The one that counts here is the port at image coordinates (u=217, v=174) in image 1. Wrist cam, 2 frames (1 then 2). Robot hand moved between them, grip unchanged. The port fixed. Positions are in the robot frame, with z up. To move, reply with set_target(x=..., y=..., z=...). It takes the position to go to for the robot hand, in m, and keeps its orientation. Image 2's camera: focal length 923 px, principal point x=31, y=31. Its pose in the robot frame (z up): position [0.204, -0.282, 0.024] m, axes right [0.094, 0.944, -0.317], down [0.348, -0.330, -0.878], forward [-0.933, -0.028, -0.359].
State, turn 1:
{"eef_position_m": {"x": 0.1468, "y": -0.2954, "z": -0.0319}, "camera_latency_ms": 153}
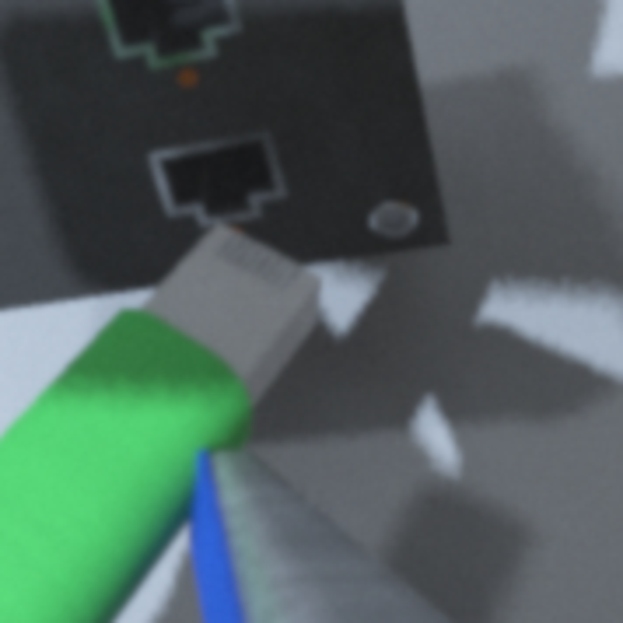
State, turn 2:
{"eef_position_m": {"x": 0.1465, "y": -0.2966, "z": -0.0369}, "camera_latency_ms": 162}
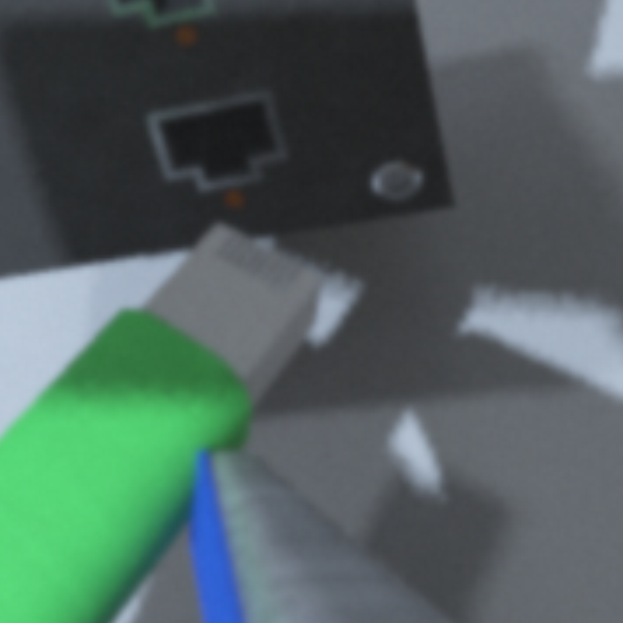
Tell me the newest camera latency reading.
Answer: 162 ms

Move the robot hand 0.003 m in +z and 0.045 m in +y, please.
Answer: set_target(x=0.1465, y=-0.2516, z=-0.0339)
